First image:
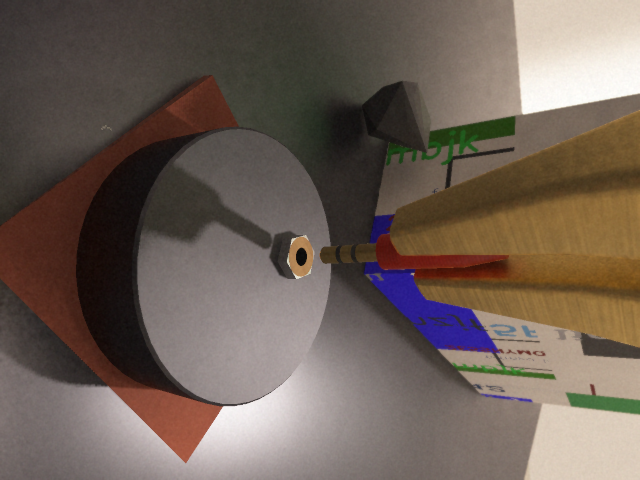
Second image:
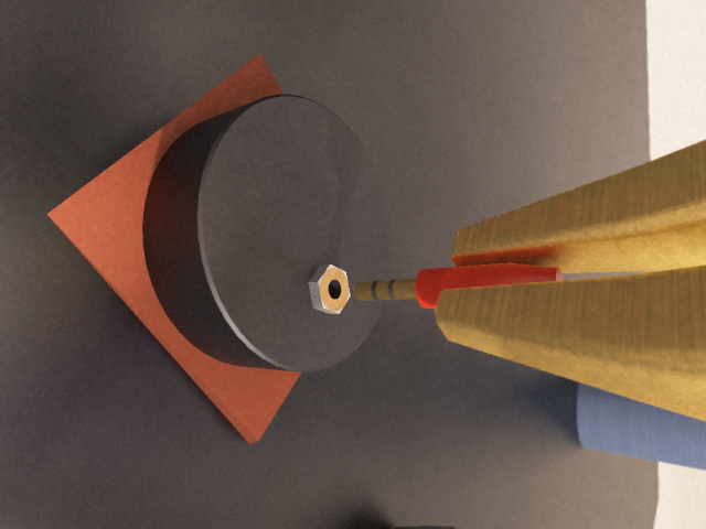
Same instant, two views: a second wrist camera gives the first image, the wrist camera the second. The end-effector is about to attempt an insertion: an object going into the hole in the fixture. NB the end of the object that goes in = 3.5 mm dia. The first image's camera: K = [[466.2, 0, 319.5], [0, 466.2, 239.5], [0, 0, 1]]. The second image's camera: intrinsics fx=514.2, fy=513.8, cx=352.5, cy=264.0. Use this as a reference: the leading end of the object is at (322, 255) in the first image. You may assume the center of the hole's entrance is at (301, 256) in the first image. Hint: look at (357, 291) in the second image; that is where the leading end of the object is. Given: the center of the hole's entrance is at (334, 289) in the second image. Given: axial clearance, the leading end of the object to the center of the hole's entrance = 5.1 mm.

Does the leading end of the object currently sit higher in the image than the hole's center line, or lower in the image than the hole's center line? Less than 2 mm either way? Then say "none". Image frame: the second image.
none
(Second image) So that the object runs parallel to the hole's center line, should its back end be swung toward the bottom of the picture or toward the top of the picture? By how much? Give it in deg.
0°
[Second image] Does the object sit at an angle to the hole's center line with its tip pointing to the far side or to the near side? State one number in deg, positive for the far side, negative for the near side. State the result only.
-3
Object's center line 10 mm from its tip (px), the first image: (365, 252)
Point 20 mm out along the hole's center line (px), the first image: (387, 258)
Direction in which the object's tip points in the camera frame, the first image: [-0.82, 0.06, 0.57]
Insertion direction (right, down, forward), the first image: [-0.82, 0.01, 0.58]
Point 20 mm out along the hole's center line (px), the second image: (425, 285)
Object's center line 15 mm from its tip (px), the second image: (430, 288)
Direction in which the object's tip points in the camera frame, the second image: [-0.82, 0.06, 0.57]
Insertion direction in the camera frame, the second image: [-0.78, 0.06, 0.62]
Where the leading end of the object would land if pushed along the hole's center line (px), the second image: (336, 291)
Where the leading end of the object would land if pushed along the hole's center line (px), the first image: (302, 254)
